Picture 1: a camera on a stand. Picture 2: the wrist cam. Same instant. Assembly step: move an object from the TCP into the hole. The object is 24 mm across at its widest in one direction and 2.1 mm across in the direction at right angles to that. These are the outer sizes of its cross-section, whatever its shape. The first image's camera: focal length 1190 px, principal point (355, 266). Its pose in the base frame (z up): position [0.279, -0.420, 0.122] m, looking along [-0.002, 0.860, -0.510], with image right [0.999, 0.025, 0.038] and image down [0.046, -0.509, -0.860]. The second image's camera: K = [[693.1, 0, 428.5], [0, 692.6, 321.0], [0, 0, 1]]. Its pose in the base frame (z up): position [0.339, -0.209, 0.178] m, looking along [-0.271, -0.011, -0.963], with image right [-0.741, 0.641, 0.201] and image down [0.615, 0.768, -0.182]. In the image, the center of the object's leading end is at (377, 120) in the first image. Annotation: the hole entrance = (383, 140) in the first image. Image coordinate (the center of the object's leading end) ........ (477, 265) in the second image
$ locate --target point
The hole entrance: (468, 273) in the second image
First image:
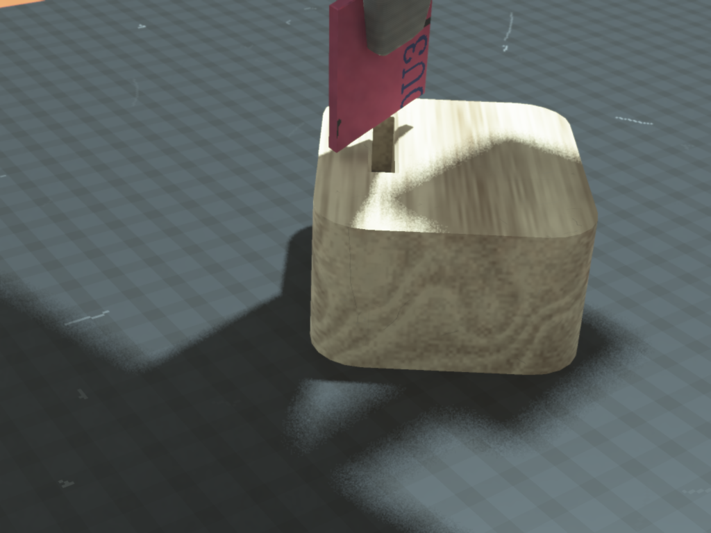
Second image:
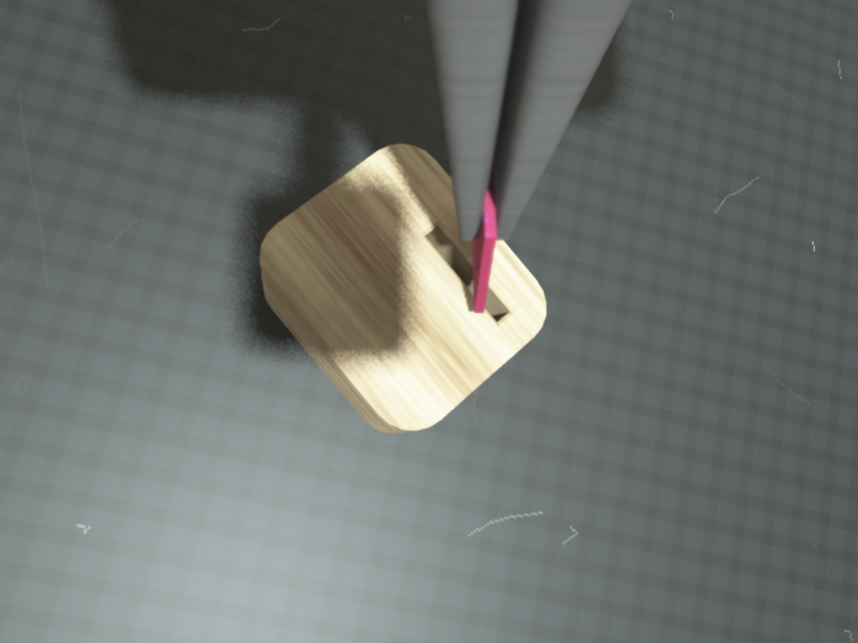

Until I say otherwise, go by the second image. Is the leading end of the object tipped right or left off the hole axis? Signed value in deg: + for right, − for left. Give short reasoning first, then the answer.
Leading end at (477, 265)
30 mm back along its center line: (487, 187)
If it were straight, that would be at (521, 223)
The difference has a component of 30.4 px left
At about 5.19 px/mm, that's 30.4 / 5.19 = 5.9 mm
Its back end leans asin(5.9 / 30) = 11° that way, so its leading end points right
=> +11
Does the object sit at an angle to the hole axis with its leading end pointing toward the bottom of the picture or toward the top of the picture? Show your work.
Leading end at (477, 265)
30 mm back along its center line: (487, 187)
If it were straight, that would be at (521, 223)
The difference has a component of 36.8 px toward the top of the picture
At about 5.13 px/mm, that's 36.8 / 5.13 = 7.2 mm
Its back end leans asin(7.2 / 30) = 14° that way, so its leading end points toward the bottom of the picture
=> Down
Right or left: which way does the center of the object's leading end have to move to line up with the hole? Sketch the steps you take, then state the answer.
Leading end at (477, 265), hole at (468, 273)
Gap along the axis ≈ 4.0 mm
Pushed straight in, it lands at (472, 270)
Its miss has a component of 4.7 px right
Scale that way ≈ 4.19 px/mm
Offset = 4.7 / 4.19 = 1.1 mm
=> Left
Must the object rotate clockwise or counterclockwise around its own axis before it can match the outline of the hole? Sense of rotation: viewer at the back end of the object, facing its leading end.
Counterclockwise
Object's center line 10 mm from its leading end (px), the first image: (379, 78)
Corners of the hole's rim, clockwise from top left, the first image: (373, 112), (394, 113), (395, 171), (371, 170)
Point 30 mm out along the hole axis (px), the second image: (508, 233)
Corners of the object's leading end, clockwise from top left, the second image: (471, 220), (480, 220), (483, 313), (474, 313)
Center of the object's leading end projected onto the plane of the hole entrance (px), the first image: (376, 139)
